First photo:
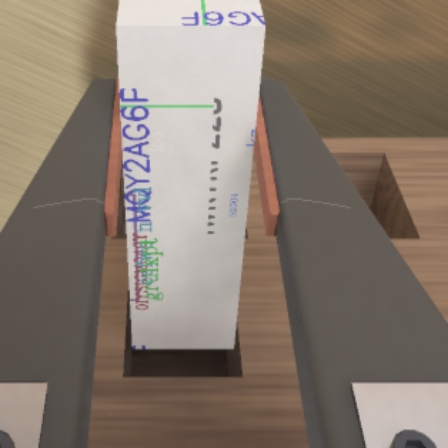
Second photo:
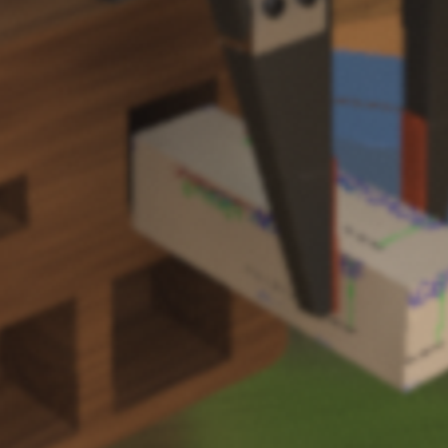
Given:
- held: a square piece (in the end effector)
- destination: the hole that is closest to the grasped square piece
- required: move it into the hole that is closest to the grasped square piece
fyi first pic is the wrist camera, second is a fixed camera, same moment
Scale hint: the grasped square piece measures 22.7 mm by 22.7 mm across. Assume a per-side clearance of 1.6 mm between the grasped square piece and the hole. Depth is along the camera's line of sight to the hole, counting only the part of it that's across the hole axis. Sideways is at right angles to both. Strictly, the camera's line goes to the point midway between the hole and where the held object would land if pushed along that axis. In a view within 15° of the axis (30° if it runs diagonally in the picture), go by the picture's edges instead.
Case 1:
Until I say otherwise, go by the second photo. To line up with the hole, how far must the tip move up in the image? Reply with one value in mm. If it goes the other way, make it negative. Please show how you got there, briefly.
Tip at (173, 166), hole at (173, 144)
Gap along the axis ≈ 0.2 mm
Pushed straight in, it lands at (172, 166)
Its miss has a component of 19.4 px down in the image
Scale that way ≈ 4.57 px/mm
Offset = 19.4 / 4.57 = 4.2 mm
Answer: 4.2
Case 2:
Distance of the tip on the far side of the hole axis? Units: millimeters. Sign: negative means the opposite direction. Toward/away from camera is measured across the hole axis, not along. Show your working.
The second photo: tip at (173, 166), hole at (173, 144)
The first photo: tip at (182, 307), hole at (181, 326)
Let g be the gap along the axis, d the offset away from the second photo's camera, and s the offset downward in the second photo
s ≈ 4.3 mm
In the second photo it looks 2.3 mm out along the axis: 0.73 g + 0.68 d = 2.3
In the first photo it looks 0.0 mm across the axis (right is positive): -0.8 d + 0.6 s = 0.0
Solving: g = 0.1 mm, d = 3.2 mm
Answer: 3.2
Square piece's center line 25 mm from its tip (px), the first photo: (183, 232)
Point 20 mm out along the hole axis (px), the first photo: (183, 268)
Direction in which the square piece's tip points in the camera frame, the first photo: [0.00, 0.81, 0.59]
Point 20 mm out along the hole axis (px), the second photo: (234, 177)
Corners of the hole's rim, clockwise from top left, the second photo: (126, 108), (218, 74), (217, 178), (127, 215)
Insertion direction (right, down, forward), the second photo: [-0.65, -0.32, 0.69]
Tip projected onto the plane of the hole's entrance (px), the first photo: (182, 307)
